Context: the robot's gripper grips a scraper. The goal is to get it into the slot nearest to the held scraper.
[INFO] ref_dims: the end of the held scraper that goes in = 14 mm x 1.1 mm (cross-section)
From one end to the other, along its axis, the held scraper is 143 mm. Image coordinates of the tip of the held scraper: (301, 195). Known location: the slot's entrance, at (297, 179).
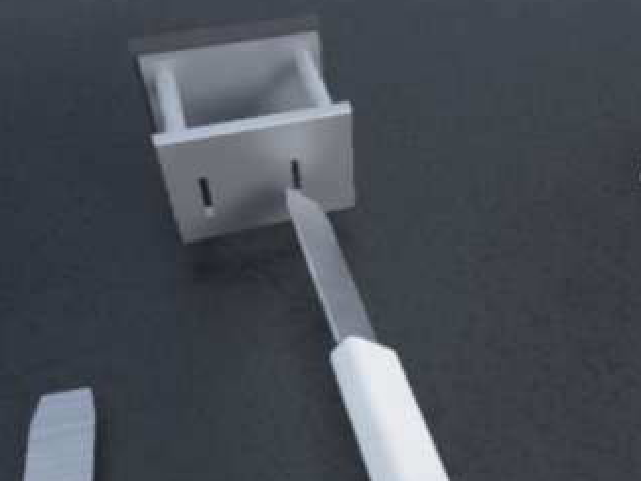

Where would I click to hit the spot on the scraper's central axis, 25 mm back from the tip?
(324, 254)
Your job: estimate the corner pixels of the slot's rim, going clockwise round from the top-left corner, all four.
(291, 160), (299, 159), (303, 197), (295, 198)
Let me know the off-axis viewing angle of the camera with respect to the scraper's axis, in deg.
39.8
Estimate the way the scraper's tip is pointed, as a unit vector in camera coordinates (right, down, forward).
[-0.38, -0.62, 0.69]
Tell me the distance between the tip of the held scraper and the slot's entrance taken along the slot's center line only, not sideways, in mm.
6.6
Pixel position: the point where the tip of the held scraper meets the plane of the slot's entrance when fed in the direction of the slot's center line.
(296, 179)
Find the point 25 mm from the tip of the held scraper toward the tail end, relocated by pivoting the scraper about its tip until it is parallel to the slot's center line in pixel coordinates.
(324, 262)
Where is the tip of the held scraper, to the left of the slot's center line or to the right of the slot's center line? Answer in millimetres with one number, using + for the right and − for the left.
-0.3
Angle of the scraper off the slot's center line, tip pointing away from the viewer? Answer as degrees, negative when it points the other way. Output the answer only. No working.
6.5
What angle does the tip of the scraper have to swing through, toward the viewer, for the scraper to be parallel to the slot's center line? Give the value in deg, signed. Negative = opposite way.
6.5
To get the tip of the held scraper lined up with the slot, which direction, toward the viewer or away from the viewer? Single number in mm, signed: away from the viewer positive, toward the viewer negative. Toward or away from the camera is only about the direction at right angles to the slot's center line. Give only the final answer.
-0.1
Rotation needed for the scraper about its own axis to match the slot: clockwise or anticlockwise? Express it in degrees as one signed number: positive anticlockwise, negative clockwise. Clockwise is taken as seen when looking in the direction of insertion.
-43.9
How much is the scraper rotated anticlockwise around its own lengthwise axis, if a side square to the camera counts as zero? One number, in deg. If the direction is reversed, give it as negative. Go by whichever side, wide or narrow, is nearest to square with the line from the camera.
33.4
